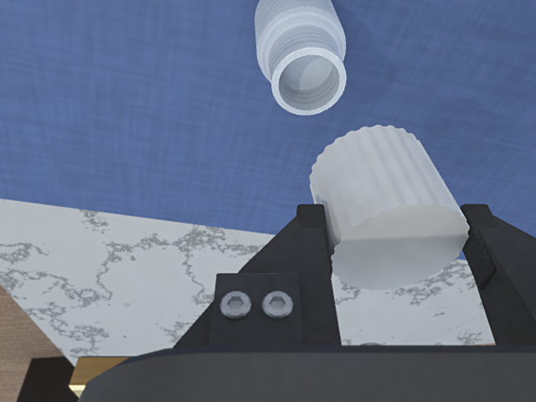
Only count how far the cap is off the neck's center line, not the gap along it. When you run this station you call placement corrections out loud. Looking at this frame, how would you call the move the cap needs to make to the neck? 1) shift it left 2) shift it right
1
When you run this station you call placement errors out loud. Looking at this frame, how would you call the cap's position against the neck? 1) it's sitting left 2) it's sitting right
2
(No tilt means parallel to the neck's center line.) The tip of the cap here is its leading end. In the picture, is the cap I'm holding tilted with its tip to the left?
Yes
